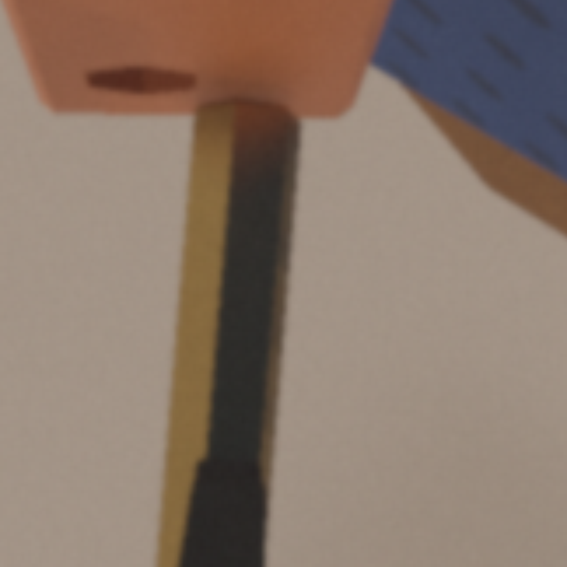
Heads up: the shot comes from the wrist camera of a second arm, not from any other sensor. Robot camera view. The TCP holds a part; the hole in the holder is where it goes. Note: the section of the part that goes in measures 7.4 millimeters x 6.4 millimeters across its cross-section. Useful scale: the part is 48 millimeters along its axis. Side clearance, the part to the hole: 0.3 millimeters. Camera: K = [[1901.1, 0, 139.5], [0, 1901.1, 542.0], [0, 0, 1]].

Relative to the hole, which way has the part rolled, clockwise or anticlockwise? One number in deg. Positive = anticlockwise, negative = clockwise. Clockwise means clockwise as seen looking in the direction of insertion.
+15
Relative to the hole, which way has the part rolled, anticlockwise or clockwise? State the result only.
anticlockwise
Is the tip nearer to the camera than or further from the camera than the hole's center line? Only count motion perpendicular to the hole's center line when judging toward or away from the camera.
further
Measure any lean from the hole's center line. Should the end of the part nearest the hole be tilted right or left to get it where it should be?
left
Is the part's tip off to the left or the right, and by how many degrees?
The right, 3°
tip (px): [249, 109]
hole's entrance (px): [141, 80]
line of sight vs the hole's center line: 77 degrees
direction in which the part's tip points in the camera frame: [0.08, -1.00, 0.00]
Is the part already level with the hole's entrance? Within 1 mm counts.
yes
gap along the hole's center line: 0.8 mm
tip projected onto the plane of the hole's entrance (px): [249, 96]
